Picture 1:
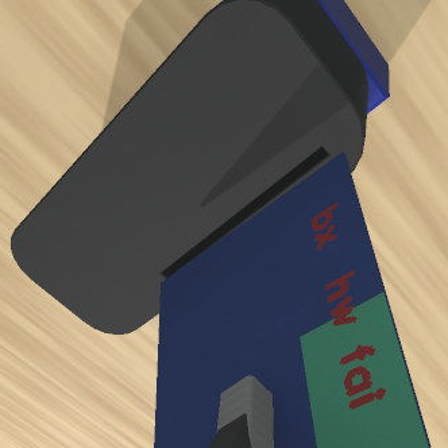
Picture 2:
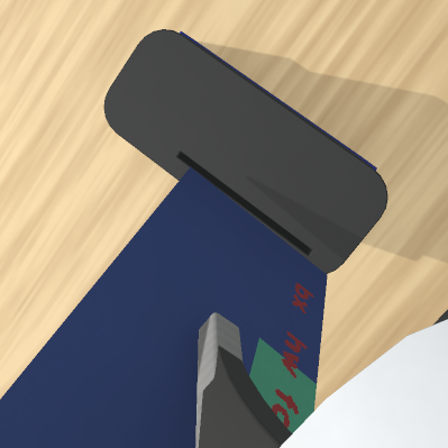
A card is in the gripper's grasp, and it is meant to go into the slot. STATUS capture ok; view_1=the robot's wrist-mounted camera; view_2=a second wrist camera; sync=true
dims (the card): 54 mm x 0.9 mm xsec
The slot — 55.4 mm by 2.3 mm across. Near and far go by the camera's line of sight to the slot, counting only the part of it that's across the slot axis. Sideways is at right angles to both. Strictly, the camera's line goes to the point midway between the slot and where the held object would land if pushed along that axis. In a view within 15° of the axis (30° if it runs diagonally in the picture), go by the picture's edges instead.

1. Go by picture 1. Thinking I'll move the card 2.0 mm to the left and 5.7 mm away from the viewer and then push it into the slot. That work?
No. Swing the card's back end 18.8° to the left and 7.4° toward the viewer, pivoting on its tip. Twist it 2.5° anticlockwise, as seen from its back end. Then make that move, and push it straight in.
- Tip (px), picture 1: (242, 225)
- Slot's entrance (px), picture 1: (235, 220)
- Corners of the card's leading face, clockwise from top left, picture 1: (164, 279), (337, 155), (339, 157), (167, 281)
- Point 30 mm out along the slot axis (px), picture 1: (202, 294)
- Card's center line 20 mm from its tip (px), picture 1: (249, 294)
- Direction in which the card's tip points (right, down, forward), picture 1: [-0.09, -0.80, 0.59]
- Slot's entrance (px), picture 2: (243, 202)
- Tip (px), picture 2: (257, 220)
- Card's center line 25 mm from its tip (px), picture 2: (235, 276)
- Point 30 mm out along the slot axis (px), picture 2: (233, 232)
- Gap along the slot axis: 9.6 mm
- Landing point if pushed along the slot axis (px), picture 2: (258, 211)
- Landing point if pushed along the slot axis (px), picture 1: (251, 205)
